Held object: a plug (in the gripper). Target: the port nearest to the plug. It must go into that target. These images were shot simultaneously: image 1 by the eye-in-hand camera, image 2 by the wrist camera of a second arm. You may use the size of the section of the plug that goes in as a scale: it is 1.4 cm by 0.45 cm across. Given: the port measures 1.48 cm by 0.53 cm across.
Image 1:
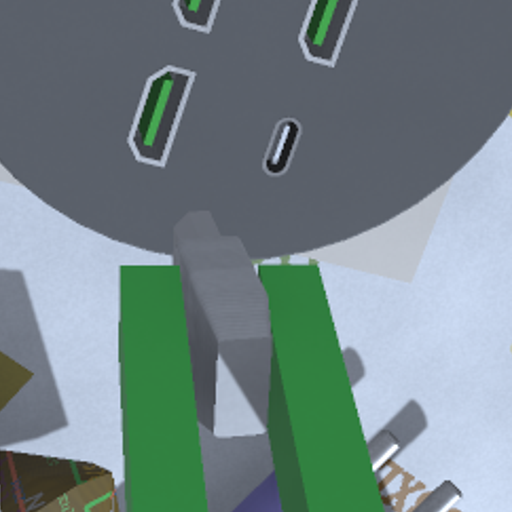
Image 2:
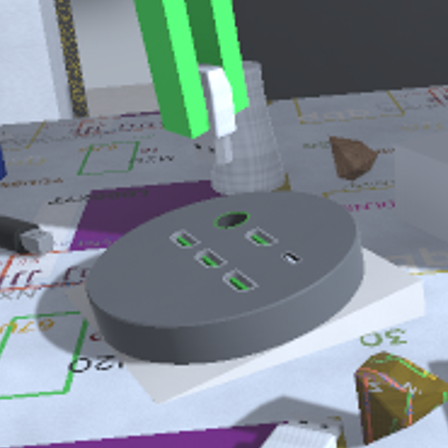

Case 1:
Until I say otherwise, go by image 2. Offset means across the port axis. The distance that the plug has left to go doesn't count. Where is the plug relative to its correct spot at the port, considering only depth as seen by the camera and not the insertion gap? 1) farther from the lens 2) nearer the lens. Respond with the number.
2
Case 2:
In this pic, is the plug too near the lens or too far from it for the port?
Too near
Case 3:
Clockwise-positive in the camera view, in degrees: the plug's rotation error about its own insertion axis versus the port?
-17°
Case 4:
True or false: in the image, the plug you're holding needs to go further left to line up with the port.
True
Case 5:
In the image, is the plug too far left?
No
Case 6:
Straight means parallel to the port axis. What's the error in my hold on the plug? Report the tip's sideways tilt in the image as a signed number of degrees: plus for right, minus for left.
-6°
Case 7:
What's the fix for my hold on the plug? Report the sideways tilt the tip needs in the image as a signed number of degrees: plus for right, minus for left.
6°
